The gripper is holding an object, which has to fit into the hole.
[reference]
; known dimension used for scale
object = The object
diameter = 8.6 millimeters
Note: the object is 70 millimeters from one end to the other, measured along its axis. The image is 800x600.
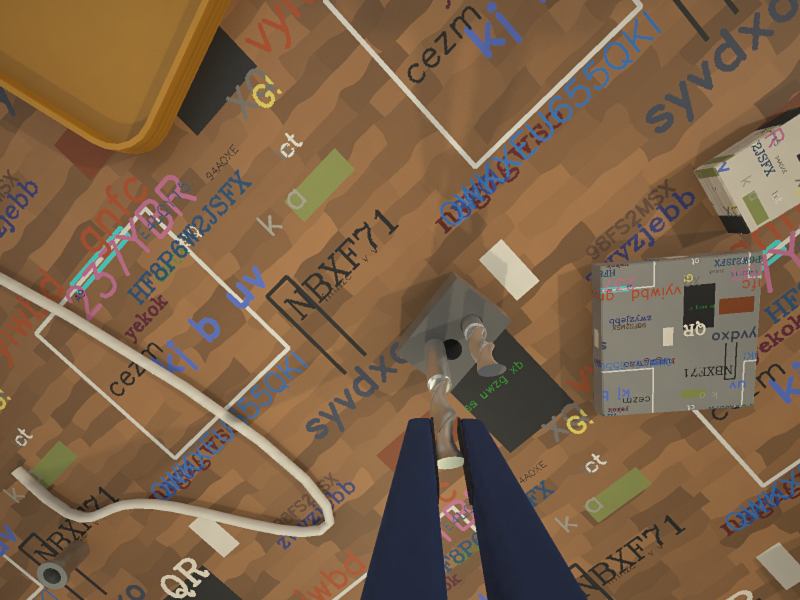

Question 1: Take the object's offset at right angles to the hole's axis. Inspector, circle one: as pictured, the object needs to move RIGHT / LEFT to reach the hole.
Right
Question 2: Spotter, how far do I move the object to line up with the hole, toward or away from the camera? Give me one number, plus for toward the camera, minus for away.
-2.8 mm
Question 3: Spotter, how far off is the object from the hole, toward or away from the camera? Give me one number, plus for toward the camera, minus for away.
+2.8 mm
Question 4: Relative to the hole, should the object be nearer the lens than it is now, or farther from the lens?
Farther
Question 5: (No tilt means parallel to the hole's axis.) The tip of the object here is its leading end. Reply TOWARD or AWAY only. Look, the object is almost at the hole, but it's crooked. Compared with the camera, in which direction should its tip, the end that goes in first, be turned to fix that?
AWAY
